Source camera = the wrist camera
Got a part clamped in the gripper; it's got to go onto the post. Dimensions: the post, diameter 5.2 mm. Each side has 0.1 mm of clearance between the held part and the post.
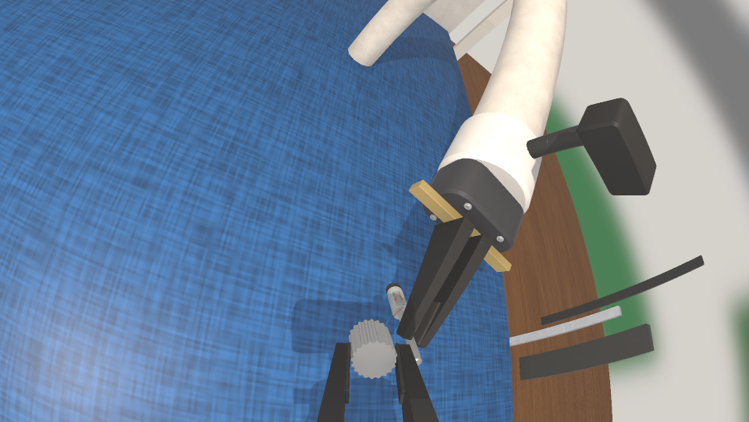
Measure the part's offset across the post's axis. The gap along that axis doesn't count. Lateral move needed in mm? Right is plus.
20.5 mm
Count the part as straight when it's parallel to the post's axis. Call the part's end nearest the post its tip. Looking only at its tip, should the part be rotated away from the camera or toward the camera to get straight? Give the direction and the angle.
Toward the camera, 7°
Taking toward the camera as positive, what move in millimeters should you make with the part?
-26.0 mm
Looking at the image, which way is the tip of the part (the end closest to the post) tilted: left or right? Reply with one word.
left
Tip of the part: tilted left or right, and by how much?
Left by 3°
